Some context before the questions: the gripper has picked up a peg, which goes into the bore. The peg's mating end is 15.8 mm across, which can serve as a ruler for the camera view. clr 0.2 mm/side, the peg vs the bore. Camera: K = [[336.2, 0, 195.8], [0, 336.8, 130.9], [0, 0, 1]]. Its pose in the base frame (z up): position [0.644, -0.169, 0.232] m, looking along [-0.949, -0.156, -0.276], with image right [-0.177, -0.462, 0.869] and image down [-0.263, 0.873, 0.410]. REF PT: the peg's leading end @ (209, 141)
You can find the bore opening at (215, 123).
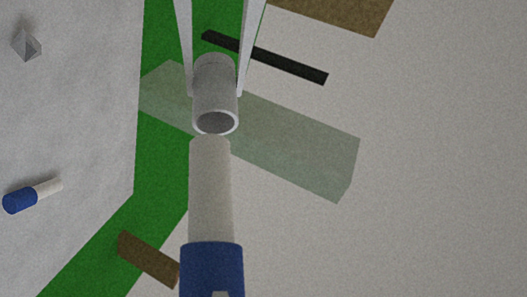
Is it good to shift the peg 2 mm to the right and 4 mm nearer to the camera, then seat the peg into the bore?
Not yet. That move goes the wrong way. Swing the peg's tail end 6° nearer to the camera, pivoting on its tip. Move the peg 2 mm to the right and 4 mm further from the camera. Then push it straight in.
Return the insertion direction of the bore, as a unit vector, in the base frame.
[-0.31, -0.82, -0.48]
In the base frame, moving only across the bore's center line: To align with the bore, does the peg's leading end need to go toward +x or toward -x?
-x
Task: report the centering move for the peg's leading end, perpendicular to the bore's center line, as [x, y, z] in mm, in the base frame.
[-3.8, 0.1, 2.3]
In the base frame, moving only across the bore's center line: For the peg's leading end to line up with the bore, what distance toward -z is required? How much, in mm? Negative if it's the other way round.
-2
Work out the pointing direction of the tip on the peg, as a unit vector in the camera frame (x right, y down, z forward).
[0.01, -0.88, 0.48]
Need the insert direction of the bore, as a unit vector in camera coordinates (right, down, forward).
[0.01, -0.83, 0.56]
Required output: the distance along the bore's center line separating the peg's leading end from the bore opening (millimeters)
11
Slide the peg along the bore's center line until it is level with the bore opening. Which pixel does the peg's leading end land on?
(209, 118)
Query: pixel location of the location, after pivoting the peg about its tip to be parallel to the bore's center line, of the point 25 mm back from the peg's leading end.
(210, 201)
